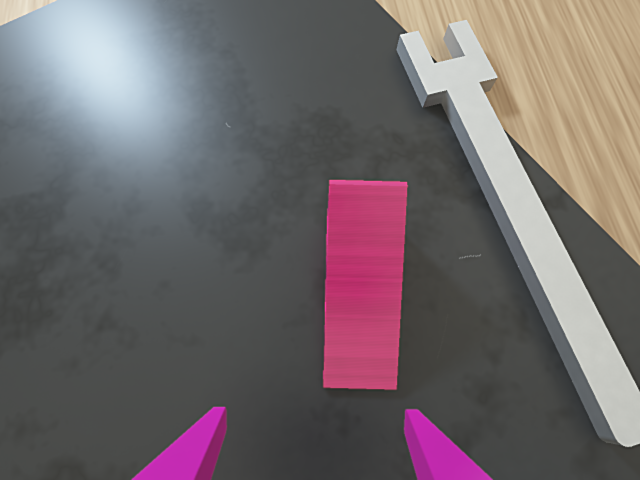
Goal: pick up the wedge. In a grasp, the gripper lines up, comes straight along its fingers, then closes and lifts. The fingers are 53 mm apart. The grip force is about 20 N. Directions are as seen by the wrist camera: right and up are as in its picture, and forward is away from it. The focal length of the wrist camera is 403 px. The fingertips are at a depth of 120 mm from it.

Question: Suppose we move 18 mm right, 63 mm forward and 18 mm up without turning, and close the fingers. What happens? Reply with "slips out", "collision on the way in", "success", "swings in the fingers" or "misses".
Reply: success
